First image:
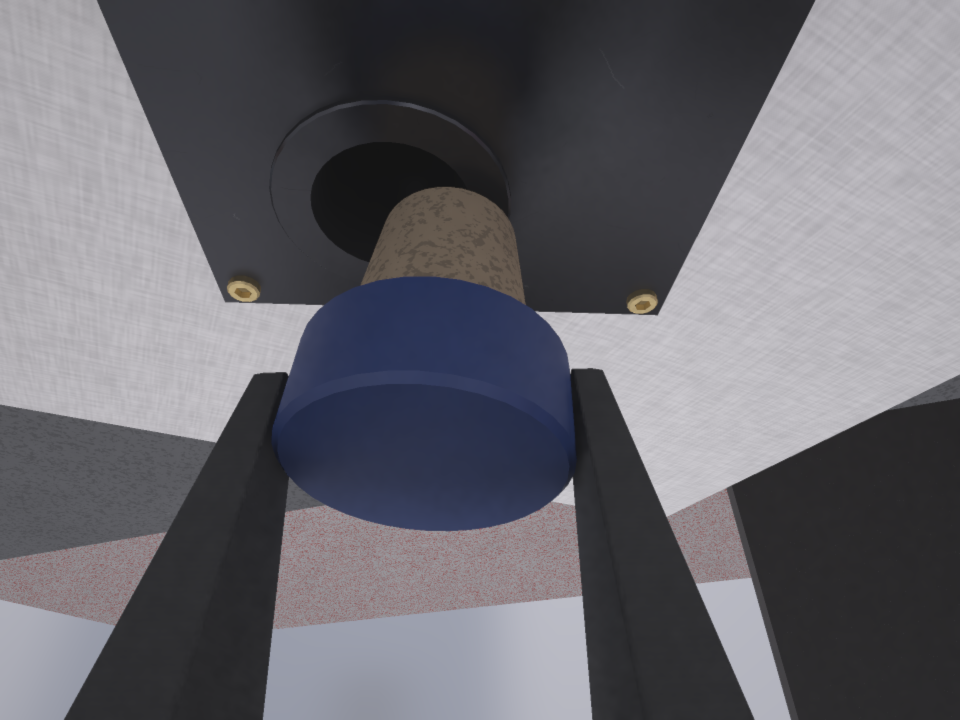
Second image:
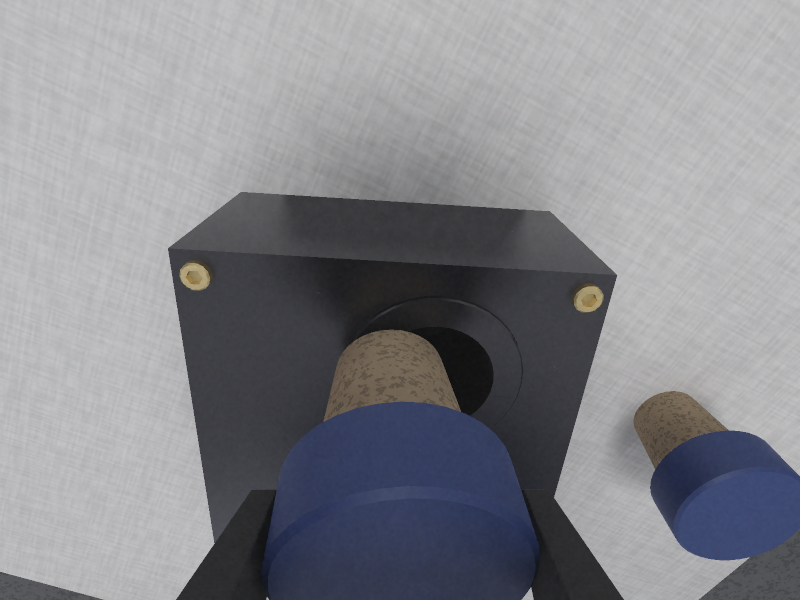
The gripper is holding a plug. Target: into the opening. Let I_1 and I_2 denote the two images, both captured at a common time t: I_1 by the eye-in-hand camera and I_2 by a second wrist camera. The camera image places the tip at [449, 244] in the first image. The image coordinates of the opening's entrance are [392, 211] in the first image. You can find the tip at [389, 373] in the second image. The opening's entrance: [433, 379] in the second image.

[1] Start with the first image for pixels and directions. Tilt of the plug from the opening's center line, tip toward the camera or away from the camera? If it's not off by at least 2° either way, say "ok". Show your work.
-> Tip at [449, 244]
30 mm back along its center line: [435, 373]
If it were straight, that would be at [447, 383]
The difference has a component of 8.4 px toward the camera
At about 3.65 px/mm, that's 8.4 / 3.65 = 2.3 mm
Its tail end leans asin(2.3 / 30) = 4° that way, so its tip points away from the camera
=> Away

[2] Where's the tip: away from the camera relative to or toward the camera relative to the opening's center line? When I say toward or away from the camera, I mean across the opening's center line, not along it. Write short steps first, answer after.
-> The first image: tip at [449, 244], opening at [392, 211]
The second image: tip at [389, 373], opening at [433, 379]
Let g be the gap along the axis, d the offset away from the first image's camera, and s the offset to the right in the first image
s ≈ 10.5 mm
In the first image it looks 4.4 mm out along the axis: 0.66 g + 0.75 d - 0.05 s = 4.4
In the second image it looks -2.2 mm out along the axis: 0.58 g - 0.79 d - 0.18 s = -2.2
Solving: g = 3.8 mm, d = 3.2 mm
=> Away

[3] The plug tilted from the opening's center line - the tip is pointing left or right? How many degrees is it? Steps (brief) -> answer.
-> Tip at [449, 244]
30 mm back along its center line: [435, 373]
If it were straight, that would be at [447, 383]
The difference has a component of 13.8 px left
At about 6.67 px/mm, that's 13.8 / 6.67 = 2.1 mm
Its tail end leans asin(2.1 / 30) = 4° that way, so its tip points right
=> 4° right
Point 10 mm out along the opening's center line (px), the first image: [388, 251]
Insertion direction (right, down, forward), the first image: [-0.02, -0.81, 0.58]
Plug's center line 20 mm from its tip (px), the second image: [394, 442]
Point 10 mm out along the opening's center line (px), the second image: [435, 406]
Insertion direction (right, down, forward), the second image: [0.00, -0.44, 0.90]
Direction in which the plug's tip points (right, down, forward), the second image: [-0.06, -0.51, 0.86]
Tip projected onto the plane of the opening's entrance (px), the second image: [390, 364]
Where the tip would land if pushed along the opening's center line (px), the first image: [449, 229]

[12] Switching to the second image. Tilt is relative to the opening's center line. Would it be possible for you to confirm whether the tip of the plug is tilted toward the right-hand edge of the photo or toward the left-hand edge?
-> It is tilted toward the left-hand edge.

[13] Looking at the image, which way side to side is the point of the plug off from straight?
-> Left
